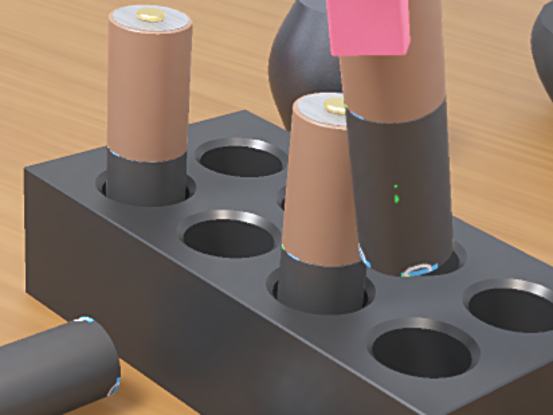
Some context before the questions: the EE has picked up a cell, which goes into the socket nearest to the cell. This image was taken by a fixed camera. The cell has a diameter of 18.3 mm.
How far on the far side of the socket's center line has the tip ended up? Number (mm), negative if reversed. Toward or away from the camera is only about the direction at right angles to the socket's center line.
0.4
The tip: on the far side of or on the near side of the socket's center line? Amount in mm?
Far side, 0.4 mm
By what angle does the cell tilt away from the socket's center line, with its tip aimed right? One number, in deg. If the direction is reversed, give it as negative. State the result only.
9
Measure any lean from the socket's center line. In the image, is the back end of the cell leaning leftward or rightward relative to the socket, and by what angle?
Leftward, 9°
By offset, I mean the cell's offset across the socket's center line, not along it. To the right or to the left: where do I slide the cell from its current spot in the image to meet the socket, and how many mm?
To the right, 5.9 mm
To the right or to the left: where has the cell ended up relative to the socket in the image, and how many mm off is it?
To the left, 5.9 mm
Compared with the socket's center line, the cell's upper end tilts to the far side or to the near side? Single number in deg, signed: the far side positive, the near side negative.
-12
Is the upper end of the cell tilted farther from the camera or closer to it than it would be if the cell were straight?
closer
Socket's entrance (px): [423, 346]
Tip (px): [406, 248]
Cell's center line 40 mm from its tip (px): [392, 68]
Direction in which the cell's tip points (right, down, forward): [0.06, 0.73, 0.68]
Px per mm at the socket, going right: 5.0
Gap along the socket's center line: 21.2 mm
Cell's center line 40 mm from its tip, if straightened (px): [432, 50]
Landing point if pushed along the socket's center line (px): [394, 341]
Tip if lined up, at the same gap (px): [436, 253]
